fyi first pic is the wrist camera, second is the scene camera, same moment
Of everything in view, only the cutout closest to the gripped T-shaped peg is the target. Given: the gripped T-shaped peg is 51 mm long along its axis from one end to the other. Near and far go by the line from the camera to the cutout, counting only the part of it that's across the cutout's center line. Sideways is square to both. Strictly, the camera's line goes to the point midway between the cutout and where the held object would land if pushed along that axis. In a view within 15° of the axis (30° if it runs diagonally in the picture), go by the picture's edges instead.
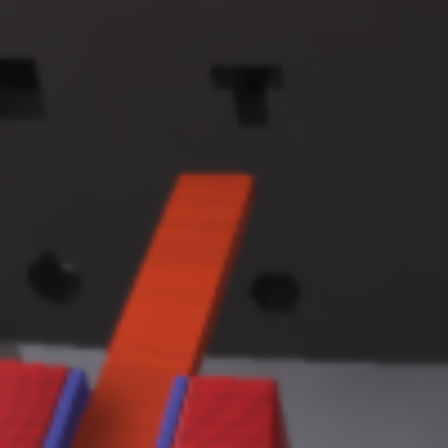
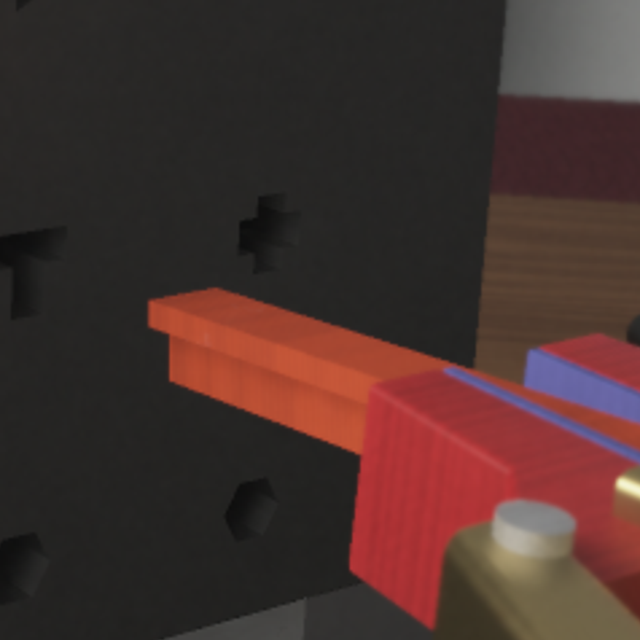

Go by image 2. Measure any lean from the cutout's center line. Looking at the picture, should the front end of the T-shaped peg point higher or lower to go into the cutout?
higher

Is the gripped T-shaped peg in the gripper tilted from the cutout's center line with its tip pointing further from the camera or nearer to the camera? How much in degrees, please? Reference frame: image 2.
Further, 1 deg

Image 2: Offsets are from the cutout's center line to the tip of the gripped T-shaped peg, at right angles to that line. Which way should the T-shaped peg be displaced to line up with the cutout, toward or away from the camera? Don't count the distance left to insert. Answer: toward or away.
toward

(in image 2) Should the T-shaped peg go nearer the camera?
Yes
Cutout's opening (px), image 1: [249, 96]
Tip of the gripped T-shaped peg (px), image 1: [221, 205]
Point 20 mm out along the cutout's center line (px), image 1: [216, 196]
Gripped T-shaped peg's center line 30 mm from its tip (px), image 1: [155, 393]
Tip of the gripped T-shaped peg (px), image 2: [182, 336]
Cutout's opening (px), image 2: [29, 274]
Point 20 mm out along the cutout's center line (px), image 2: [160, 333]
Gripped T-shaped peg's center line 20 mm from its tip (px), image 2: [344, 393]
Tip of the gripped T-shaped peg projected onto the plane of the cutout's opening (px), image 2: [36, 271]
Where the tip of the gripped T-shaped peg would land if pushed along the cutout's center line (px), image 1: [257, 95]
